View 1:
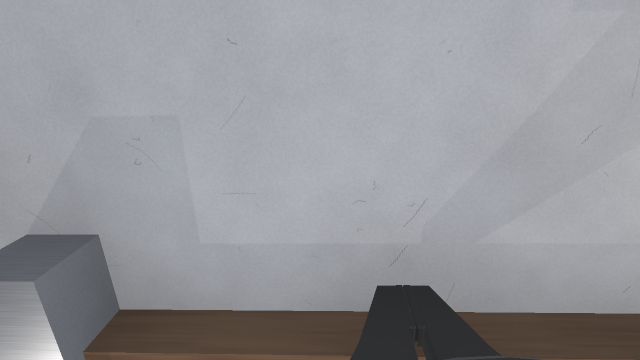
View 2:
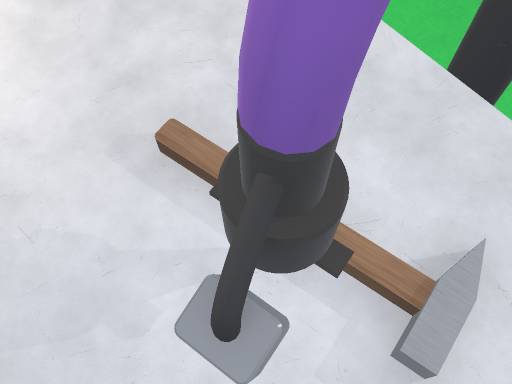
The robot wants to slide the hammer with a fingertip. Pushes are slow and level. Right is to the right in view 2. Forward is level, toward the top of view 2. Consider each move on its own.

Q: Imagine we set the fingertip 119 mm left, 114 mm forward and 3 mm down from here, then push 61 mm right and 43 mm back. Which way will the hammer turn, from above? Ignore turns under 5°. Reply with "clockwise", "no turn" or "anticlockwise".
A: no turn

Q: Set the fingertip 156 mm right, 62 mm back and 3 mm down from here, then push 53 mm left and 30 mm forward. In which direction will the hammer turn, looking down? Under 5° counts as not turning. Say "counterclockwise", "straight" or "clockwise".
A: counterclockwise

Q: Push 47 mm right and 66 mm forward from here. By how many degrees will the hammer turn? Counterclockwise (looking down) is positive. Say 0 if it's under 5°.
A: -33

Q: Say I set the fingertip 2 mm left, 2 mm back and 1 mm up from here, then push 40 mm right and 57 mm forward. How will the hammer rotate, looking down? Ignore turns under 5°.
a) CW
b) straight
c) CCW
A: a

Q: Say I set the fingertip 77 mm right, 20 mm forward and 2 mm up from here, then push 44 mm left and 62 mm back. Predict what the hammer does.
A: It slides, and turns counterclockwise by about 45° (seen from above).

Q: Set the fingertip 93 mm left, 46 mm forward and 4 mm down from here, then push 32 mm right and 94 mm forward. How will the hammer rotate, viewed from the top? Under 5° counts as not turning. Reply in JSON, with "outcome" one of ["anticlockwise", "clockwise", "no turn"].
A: {"outcome": "clockwise"}

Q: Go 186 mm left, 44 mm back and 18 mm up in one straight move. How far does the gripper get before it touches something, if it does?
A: All the way

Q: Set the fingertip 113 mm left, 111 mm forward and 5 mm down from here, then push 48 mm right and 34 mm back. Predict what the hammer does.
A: It slides along with almost no turn.

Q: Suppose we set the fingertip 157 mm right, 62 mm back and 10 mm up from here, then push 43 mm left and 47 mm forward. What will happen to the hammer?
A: It slides, and turns counterclockwise by about 30° (seen from above).
